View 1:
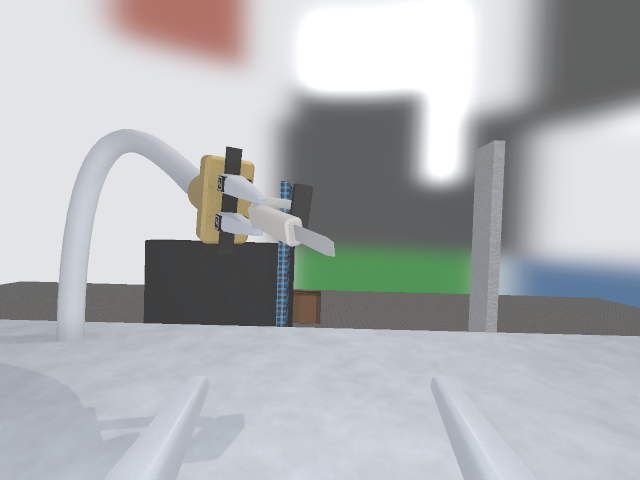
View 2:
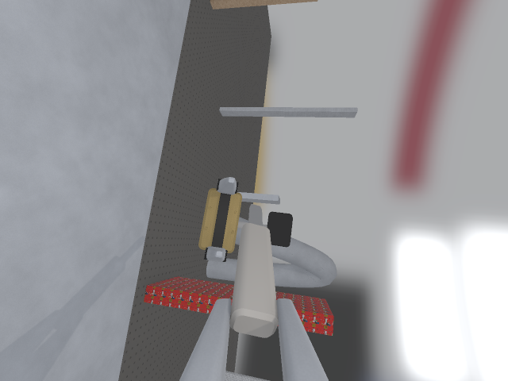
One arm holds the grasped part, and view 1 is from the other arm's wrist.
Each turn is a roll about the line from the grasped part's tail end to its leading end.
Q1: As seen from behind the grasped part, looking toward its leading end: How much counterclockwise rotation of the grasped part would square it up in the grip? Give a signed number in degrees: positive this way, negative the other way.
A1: 16
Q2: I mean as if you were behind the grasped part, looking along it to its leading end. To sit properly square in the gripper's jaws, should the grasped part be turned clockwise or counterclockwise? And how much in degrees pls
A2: counterclockwise, 16°
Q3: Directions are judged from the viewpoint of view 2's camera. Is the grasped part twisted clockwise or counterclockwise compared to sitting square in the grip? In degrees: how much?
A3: clockwise, 16°
